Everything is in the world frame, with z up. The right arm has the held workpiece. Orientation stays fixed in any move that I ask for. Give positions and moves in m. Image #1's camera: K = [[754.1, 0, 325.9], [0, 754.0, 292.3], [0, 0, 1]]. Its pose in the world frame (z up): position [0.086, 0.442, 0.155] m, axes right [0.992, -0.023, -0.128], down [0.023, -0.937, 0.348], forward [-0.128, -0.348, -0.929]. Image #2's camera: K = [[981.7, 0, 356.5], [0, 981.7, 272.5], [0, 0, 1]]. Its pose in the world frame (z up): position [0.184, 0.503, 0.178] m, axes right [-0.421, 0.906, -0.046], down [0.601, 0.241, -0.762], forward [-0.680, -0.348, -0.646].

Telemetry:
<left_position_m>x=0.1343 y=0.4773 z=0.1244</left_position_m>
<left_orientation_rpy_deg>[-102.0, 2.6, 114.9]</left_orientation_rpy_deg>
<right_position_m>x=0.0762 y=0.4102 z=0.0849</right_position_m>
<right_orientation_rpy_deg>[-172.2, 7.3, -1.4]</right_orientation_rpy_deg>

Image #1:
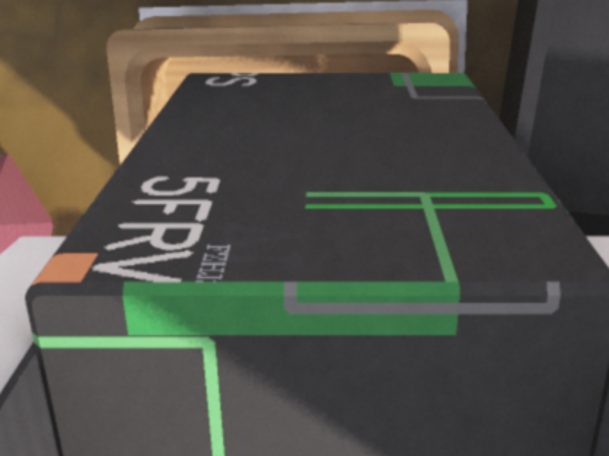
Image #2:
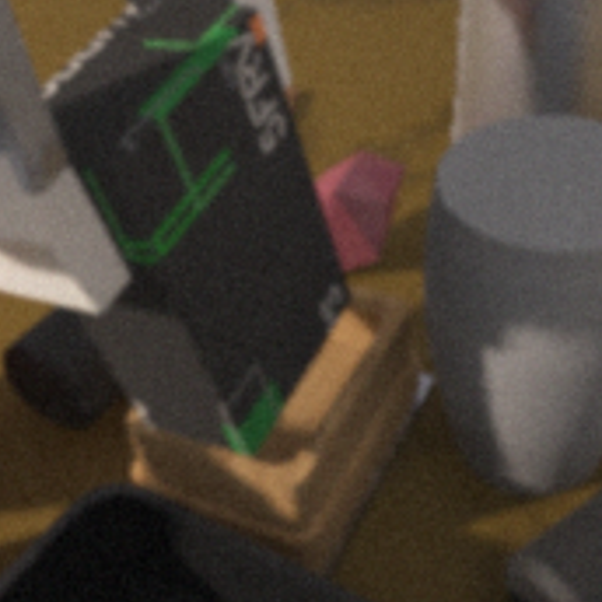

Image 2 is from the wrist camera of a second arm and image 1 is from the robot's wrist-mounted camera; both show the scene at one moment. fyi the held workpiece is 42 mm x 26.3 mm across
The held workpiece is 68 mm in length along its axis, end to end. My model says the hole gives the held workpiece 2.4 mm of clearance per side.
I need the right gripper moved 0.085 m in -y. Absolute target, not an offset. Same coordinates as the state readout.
x=0.0762 y=0.3252 z=0.0849
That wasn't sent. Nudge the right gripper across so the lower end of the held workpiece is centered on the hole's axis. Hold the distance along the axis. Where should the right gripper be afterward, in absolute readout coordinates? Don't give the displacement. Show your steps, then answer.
Now at x=0.0762 y=0.4102 z=0.0849
Move by x=-0.0094 y=-0.0008 z=0.0000
x: 0.0762 - 0.0094 = 0.0668
y: 0.4102 - 0.0008 = 0.4094
z: 0.0849 + 0.0000 = 0.0849
Answer: x=0.0668 y=0.4094 z=0.0849
